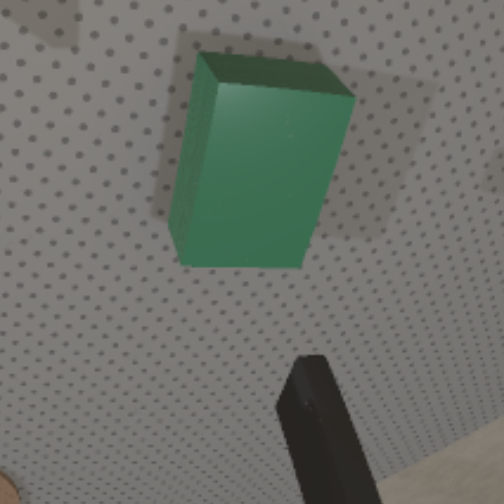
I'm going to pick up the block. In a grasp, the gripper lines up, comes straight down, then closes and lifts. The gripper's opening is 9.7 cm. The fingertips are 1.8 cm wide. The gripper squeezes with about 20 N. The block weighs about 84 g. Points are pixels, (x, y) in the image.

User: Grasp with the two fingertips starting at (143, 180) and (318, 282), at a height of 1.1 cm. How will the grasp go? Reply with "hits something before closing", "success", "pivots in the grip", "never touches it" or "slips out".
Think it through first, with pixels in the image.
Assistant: Way in: clear.
The fingers overlap it by 1.5 cm from their tips.
They meet a corner or a slope.
That's too steep for friction to hold.
Answer: slips out
